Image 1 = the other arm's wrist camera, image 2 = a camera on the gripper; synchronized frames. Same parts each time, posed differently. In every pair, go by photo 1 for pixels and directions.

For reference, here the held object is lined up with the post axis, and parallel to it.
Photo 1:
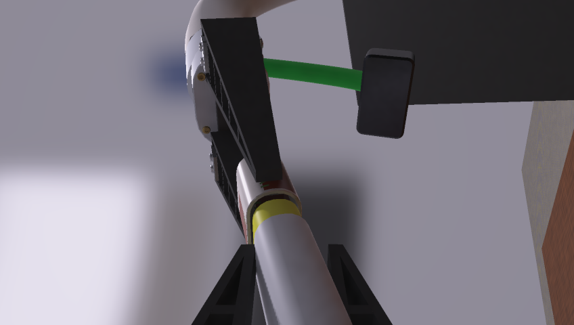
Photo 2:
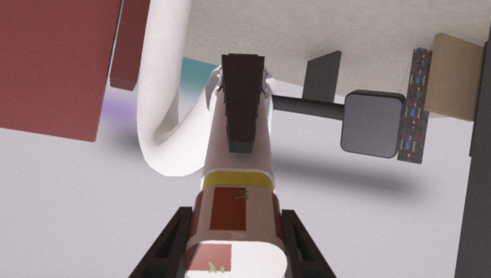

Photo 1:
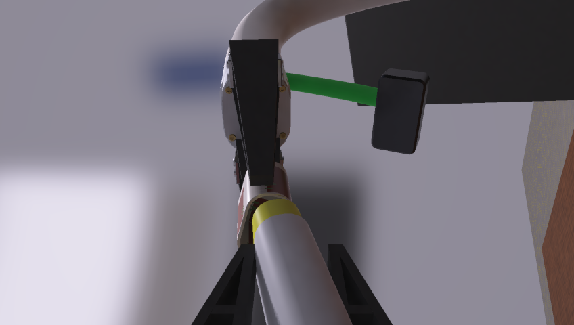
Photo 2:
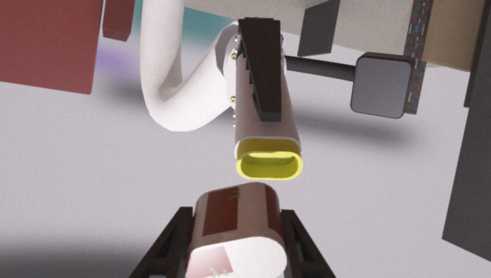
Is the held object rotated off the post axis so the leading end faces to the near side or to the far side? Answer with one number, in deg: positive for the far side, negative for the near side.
-3
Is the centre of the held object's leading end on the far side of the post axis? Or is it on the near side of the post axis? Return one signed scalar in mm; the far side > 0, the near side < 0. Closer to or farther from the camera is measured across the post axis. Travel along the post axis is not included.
14
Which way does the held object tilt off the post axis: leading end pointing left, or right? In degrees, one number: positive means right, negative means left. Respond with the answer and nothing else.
-7
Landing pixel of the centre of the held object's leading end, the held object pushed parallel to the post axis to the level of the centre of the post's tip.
(276, 268)
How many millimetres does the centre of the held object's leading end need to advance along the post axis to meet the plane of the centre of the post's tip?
25 mm
